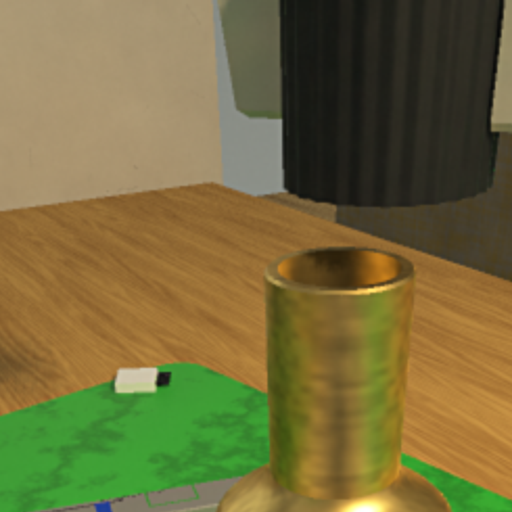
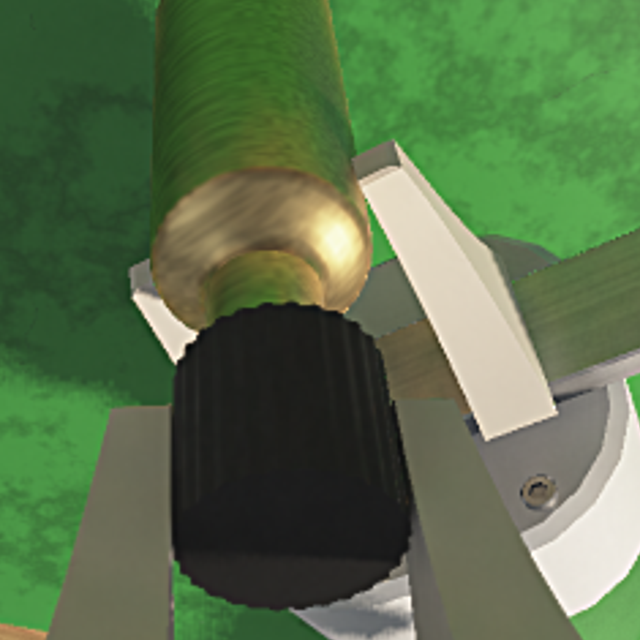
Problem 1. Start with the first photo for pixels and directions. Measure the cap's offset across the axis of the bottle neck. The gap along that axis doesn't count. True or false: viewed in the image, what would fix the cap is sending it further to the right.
False
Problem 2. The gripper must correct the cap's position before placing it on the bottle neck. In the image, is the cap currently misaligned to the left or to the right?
To the right
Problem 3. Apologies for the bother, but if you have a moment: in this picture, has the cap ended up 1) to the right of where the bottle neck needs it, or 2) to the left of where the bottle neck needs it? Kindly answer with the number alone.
1
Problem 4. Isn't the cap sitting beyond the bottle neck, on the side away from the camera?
Yes
